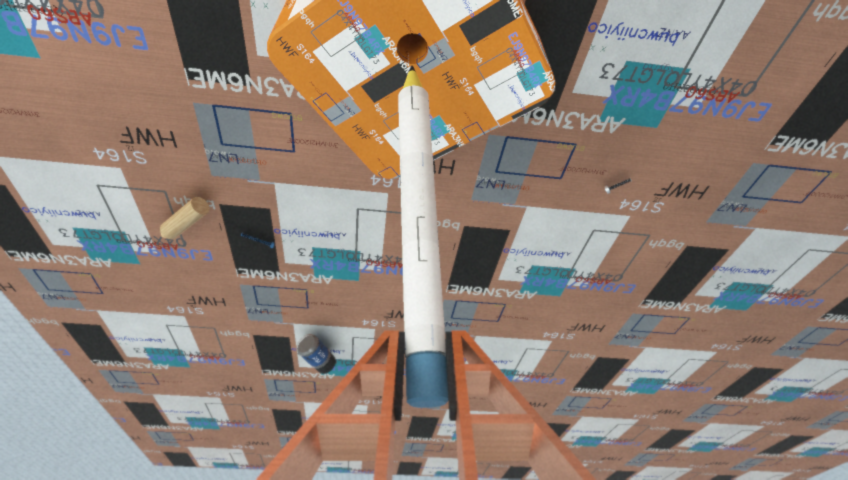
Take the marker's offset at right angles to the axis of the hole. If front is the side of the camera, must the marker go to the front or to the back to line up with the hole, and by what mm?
To the front, 0.9 mm.
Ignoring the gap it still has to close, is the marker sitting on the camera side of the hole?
No
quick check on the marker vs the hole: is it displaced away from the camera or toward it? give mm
away from the camera, 0.9 mm
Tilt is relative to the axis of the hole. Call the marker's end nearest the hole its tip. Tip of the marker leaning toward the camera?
Yes
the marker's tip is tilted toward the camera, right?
yes
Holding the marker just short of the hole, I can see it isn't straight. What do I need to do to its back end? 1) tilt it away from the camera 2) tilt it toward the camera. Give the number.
2
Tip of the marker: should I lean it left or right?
Right.
